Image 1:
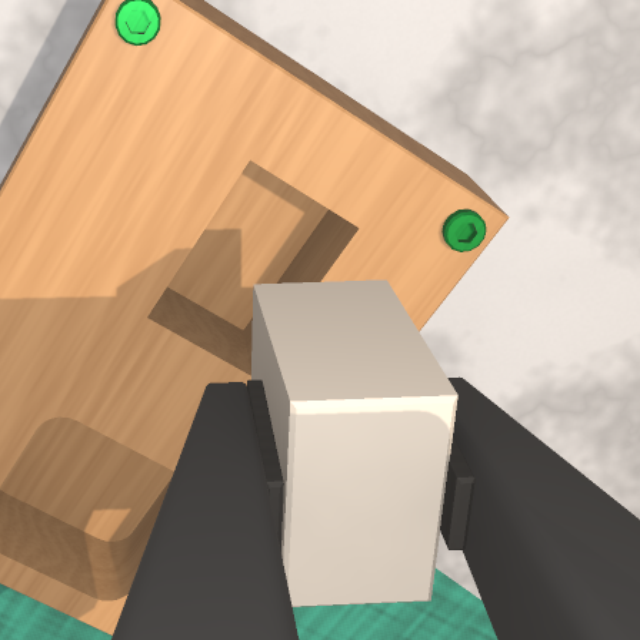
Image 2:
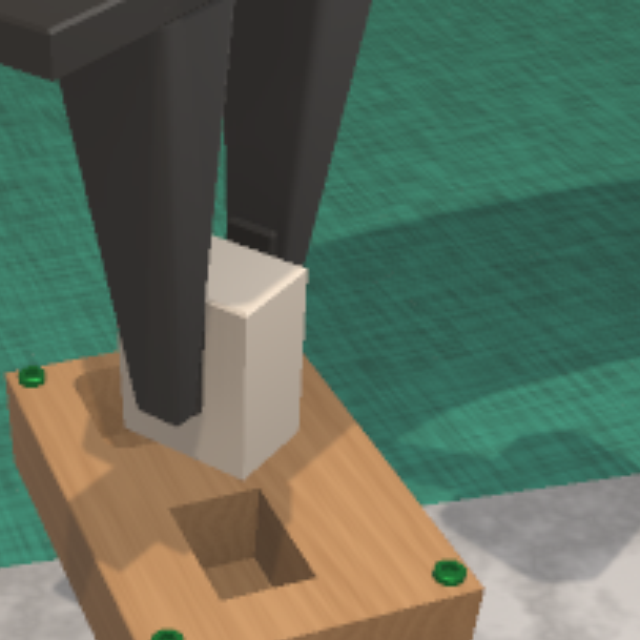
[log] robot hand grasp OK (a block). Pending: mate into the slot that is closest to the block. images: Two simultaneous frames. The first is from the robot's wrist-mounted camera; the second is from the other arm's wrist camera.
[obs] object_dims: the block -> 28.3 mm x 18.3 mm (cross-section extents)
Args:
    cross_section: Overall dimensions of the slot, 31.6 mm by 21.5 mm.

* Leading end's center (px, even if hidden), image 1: (314, 372)
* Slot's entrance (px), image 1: (251, 273)
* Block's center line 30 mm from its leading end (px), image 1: (357, 486)
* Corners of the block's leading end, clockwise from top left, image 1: (257, 286), (381, 282), (366, 451), (252, 456)
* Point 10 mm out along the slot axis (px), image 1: (256, 296)
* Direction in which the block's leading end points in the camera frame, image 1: [-0.05, -0.48, 0.88]
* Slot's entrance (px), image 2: (240, 542)
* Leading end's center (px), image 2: (210, 431)
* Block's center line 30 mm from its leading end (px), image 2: (209, 291)
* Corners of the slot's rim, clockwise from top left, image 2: (168, 508), (259, 487), (317, 577), (220, 601)
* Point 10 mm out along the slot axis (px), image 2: (242, 504)
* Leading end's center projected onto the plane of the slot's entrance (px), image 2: (206, 550)
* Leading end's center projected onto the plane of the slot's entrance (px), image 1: (290, 295)

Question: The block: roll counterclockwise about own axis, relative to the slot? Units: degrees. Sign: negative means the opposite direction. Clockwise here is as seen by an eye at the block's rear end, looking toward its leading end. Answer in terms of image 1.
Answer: +33

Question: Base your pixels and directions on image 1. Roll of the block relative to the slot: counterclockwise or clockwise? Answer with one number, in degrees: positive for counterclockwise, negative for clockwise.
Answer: +33

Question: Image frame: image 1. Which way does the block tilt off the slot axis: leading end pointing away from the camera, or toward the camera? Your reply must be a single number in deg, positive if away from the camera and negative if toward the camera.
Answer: -1

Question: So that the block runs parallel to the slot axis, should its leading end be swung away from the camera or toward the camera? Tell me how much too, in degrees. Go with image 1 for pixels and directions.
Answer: Away, 1 deg

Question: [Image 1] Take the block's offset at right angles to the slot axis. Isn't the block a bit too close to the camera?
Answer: No

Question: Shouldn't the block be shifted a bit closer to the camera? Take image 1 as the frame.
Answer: Yes

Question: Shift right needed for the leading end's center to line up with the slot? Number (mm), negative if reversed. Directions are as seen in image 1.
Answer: -5

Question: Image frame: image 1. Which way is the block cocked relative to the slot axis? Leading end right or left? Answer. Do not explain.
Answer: Left

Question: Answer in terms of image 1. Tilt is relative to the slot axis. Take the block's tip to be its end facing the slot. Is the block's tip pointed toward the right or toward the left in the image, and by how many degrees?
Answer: Toward the left, 2°

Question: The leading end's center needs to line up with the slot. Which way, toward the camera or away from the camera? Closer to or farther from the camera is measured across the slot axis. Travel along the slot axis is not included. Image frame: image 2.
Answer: Away

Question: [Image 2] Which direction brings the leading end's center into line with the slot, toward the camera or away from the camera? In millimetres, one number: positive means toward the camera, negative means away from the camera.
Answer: -3
